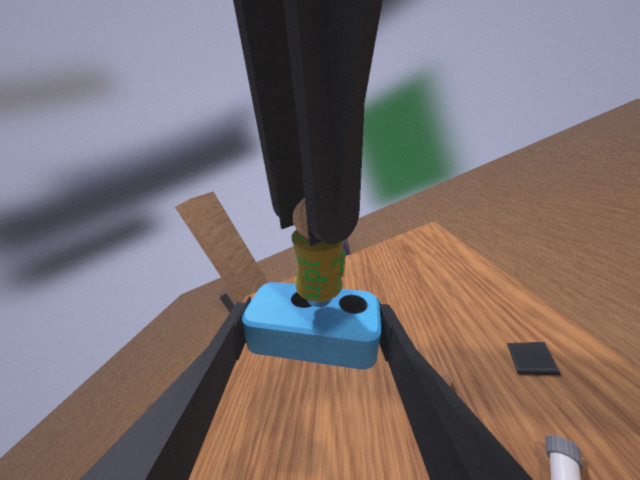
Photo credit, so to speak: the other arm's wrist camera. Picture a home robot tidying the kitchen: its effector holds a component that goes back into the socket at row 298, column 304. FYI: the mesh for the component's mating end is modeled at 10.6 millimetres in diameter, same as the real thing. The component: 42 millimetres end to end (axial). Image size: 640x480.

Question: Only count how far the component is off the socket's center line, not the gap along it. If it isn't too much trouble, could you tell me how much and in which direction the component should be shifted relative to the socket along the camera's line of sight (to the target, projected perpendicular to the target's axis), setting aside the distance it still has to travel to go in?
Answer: 6.8 mm away from the camera

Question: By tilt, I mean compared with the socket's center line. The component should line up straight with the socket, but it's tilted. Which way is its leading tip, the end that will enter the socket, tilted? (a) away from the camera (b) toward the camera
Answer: a

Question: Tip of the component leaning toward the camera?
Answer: No

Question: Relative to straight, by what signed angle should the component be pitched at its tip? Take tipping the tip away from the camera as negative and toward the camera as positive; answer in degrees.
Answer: +7°

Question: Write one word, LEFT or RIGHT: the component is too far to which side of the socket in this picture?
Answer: RIGHT

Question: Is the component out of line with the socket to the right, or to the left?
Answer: right

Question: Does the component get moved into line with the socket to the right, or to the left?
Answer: left
